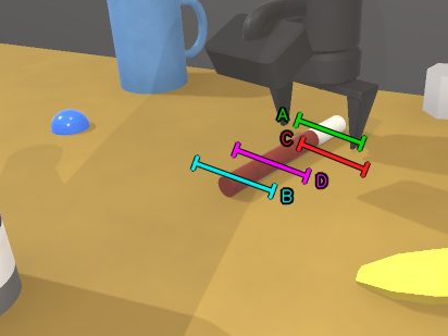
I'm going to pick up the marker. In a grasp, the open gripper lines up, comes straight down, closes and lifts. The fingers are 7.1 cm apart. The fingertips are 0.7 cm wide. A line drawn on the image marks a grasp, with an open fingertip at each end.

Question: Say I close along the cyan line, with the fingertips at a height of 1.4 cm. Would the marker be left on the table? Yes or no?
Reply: Yes
